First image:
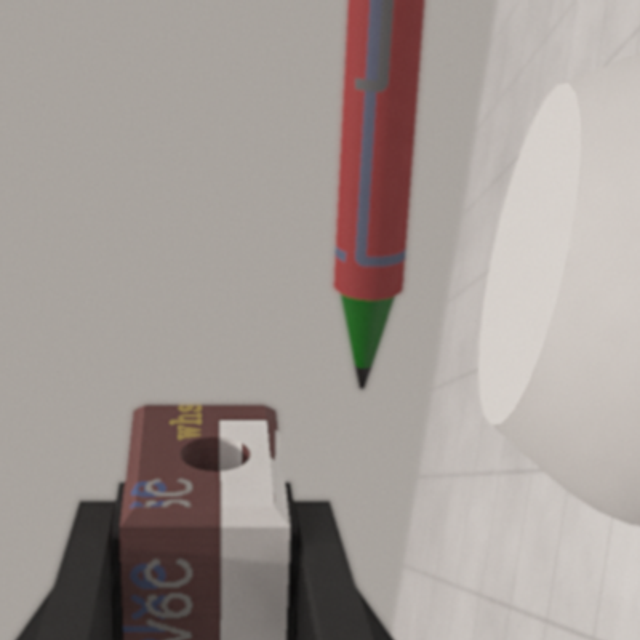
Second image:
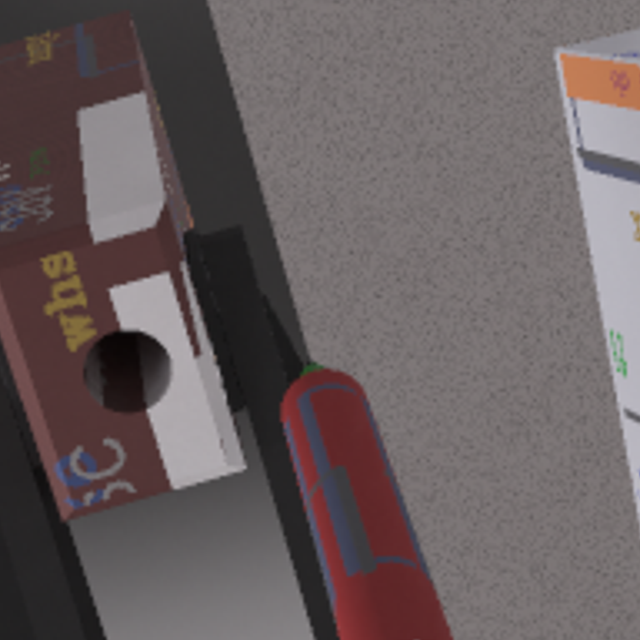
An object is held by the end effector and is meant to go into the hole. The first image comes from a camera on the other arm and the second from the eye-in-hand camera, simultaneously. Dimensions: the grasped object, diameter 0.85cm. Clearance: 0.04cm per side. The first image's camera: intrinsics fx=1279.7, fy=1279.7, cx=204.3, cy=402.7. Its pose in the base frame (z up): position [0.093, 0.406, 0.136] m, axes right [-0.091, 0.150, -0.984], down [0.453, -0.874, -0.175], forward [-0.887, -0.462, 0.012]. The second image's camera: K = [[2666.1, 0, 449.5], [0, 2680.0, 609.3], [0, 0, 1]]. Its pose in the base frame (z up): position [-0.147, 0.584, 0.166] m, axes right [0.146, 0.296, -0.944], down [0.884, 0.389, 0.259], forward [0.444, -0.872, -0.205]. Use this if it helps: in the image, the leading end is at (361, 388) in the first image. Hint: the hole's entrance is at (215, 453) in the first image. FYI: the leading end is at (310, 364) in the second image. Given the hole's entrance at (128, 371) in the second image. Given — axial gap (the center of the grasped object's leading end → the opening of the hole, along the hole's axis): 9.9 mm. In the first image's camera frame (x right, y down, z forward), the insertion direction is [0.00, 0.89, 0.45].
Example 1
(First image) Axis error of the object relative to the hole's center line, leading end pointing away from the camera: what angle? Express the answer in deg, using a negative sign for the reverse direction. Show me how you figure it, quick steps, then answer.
Leading end at (361, 388)
30 mm back along its center line: (376, 153)
If it were straight, that would be at (376, 154)
The difference has a component of 1.0 px further from the camera
At about 2.47 px/mm, that's 1.0 / 2.47 = 0.4 mm
Its back end leans asin(0.4 / 30) = 1° that way, so its leading end points nearer to the camera
Final answer: -1

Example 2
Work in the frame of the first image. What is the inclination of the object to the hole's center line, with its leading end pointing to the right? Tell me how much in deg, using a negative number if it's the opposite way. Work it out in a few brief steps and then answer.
Leading end at (361, 388)
30 mm back along its center line: (376, 153)
If it were straight, that would be at (376, 154)
The difference has a component of 0.4 px to the right
At about 8.75 px/mm, that's 0.4 / 8.75 = 0.0 mm
Its back end leans asin(0.0 / 30) = 0° that way
Final answer: 0

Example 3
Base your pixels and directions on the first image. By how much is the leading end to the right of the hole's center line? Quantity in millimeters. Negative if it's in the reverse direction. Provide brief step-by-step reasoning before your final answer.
Leading end at (361, 388), hole at (215, 453)
Gap along the axis ≈ 9.9 mm
Pushed straight in, it lands at (357, 457)
Its miss has a component of 142.3 px to the right
Scale that way ≈ 7.75 px/mm
Offset = 142.3 / 7.75 = 18.4 mm
Final answer: +18.4

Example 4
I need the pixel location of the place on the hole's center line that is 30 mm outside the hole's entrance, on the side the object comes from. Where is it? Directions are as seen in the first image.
(216, 233)

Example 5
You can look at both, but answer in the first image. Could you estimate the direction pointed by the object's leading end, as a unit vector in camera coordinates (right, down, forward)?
[0.00, 0.90, 0.44]

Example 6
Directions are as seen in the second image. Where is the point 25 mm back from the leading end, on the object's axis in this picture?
(338, 454)

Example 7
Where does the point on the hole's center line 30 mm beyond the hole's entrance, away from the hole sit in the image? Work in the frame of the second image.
(141, 482)

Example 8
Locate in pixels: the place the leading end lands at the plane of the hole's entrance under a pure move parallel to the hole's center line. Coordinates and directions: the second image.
(300, 331)

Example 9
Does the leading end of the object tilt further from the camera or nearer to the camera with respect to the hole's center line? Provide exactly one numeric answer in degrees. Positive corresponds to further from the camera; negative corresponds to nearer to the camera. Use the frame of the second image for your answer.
+1
